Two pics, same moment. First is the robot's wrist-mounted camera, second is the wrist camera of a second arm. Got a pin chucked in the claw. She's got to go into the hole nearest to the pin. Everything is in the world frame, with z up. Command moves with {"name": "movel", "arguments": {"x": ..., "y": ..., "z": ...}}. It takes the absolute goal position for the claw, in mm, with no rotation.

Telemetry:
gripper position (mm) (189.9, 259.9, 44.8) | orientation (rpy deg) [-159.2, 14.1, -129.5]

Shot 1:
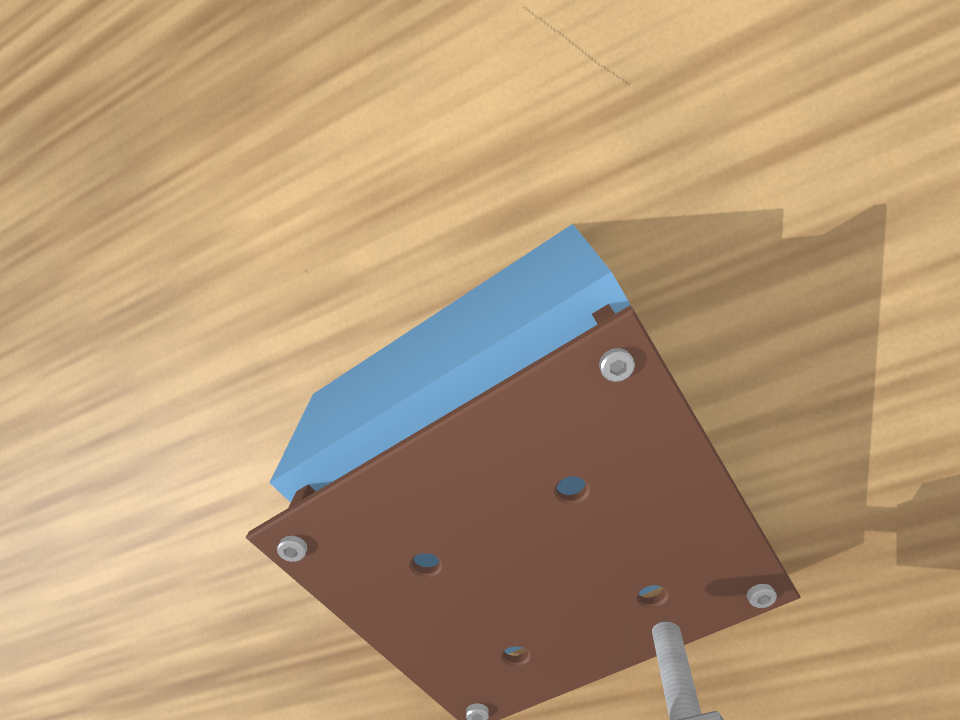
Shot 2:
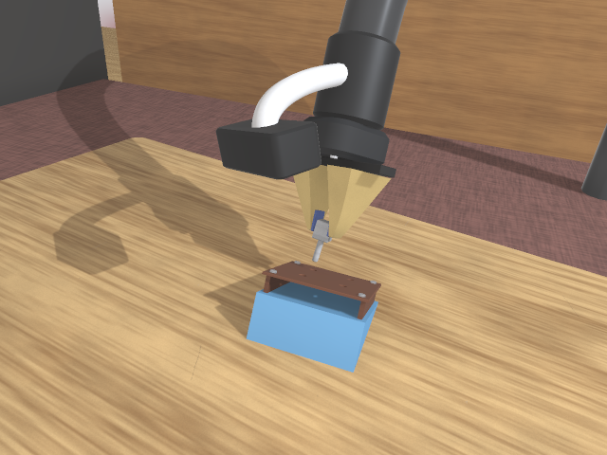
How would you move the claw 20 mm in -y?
{"name": "movel", "arguments": {"x": 189.9, "y": 239.9, "z": 44.8}}
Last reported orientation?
[-159.2, 14.1, -129.5]
